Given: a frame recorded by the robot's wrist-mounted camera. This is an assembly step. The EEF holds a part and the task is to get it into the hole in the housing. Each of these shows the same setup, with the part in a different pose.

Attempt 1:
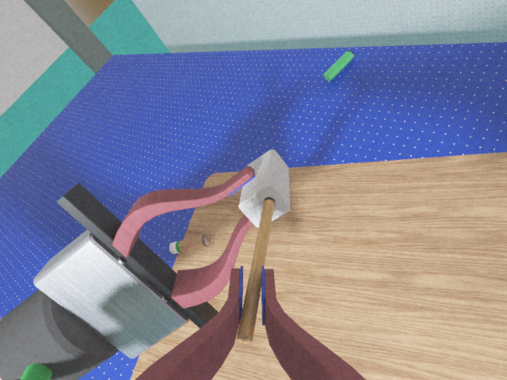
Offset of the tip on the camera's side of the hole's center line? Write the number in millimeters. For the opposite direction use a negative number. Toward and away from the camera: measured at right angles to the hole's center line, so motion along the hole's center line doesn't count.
0
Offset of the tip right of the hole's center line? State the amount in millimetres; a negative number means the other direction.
0
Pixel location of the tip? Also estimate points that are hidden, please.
x=269, y=203
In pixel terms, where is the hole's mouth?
x=269, y=202
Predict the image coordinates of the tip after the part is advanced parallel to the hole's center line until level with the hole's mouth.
x=269, y=202
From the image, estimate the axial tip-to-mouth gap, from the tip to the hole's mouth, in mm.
1 mm

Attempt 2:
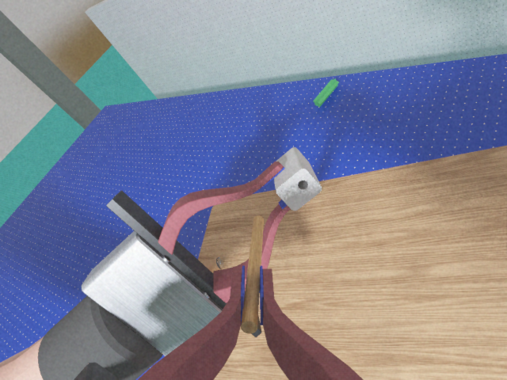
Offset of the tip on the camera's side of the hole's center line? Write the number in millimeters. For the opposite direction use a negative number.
-6
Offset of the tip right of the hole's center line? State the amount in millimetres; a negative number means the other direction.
-25
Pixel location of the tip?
x=258, y=220
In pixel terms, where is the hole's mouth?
x=303, y=185
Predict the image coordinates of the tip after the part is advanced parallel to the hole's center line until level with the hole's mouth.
x=258, y=203
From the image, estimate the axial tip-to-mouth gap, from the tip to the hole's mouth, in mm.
21 mm

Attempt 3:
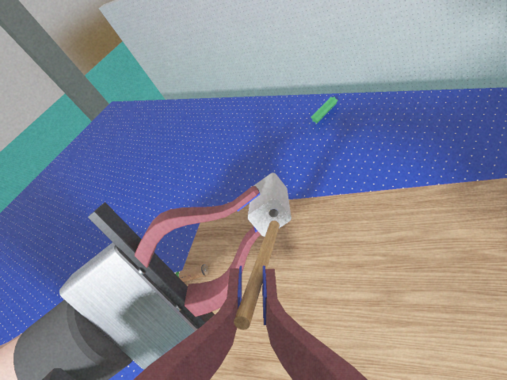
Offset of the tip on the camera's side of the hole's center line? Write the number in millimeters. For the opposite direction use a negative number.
6
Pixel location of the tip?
x=274, y=225
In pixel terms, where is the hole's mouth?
x=273, y=213
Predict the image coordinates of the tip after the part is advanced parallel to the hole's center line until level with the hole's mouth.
x=273, y=204
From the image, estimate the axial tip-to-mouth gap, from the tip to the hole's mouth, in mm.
25 mm

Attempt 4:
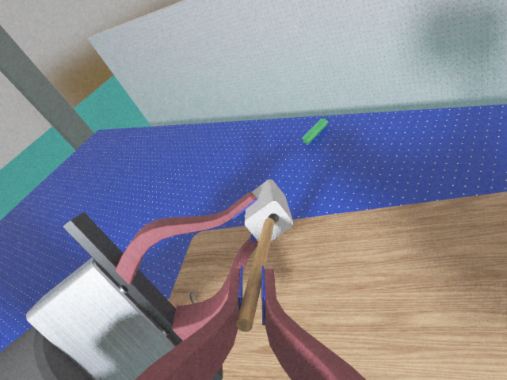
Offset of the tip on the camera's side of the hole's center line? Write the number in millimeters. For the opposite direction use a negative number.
0
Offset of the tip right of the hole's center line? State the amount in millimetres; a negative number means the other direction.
-2
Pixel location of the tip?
x=269, y=222
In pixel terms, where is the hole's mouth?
x=273, y=218
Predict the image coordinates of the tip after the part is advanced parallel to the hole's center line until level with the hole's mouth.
x=268, y=218
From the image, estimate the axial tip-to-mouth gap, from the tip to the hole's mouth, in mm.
6 mm

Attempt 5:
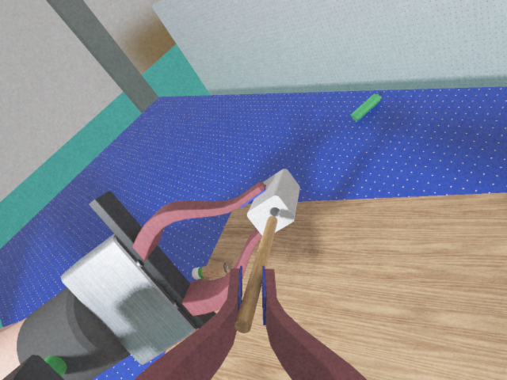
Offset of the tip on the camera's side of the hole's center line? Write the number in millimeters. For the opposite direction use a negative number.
0
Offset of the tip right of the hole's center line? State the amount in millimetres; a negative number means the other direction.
0
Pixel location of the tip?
x=272, y=220
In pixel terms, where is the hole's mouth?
x=275, y=212
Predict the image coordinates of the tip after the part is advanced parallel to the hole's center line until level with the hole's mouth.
x=275, y=212
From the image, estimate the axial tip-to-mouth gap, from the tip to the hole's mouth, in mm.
9 mm

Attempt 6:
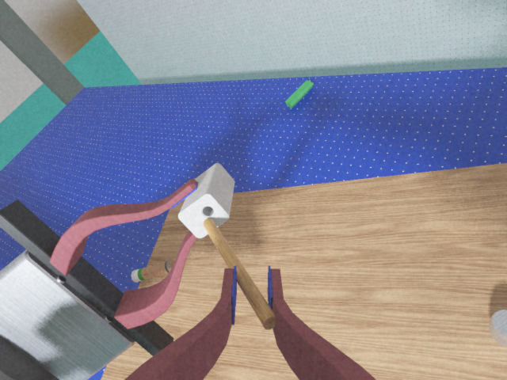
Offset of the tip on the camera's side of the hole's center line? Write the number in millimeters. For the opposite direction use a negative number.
-5
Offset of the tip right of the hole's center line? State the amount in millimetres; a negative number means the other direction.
1
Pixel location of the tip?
x=208, y=223
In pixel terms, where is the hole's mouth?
x=208, y=211
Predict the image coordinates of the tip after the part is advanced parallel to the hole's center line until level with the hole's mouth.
x=208, y=221
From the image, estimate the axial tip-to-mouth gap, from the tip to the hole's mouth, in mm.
2 mm

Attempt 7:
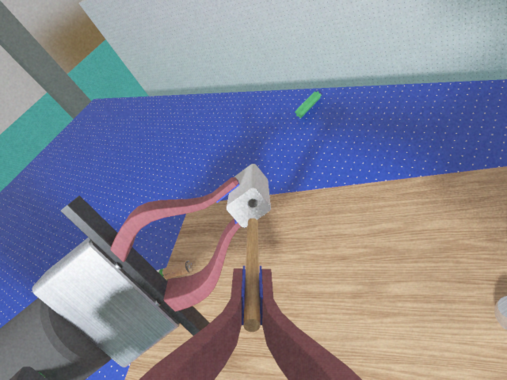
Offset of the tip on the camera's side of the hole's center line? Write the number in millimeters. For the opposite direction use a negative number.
0
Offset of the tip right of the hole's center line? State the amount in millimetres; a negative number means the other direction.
0
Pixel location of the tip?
x=252, y=222
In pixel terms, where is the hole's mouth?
x=252, y=203
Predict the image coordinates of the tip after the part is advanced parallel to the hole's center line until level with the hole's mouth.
x=252, y=203
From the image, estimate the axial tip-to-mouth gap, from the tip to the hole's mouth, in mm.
23 mm

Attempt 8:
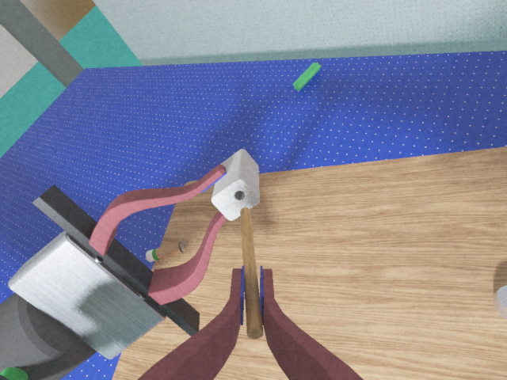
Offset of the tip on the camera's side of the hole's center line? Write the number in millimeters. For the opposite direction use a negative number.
-3
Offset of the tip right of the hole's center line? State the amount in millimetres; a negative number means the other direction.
3
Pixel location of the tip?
x=245, y=212
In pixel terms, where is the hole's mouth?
x=239, y=196
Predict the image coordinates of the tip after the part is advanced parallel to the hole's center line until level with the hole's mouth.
x=245, y=201
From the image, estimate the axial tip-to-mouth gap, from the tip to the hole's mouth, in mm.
11 mm
